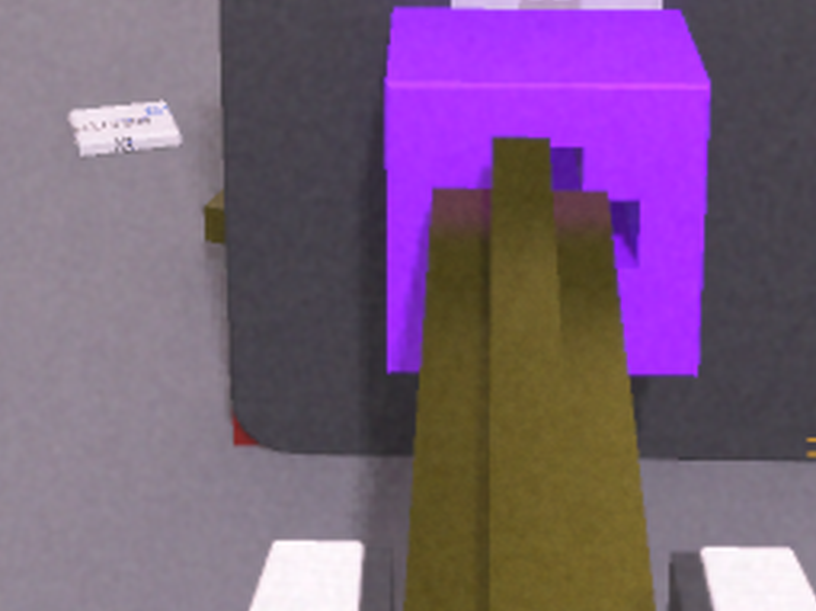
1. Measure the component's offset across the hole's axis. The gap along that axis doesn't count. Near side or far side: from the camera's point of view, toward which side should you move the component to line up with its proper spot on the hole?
Far side
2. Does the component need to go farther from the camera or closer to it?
Farther from the camera, by 5 mm.
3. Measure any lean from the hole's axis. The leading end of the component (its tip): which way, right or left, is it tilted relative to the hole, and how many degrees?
Right, 2°
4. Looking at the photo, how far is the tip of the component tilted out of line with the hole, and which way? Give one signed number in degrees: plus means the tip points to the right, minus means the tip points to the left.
2°
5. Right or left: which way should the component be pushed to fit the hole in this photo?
It should be pushed to the right.
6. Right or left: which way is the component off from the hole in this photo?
It's off to the left.
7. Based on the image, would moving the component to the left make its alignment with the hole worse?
Yes
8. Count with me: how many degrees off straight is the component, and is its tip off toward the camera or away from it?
6 degrees, toward the camera.
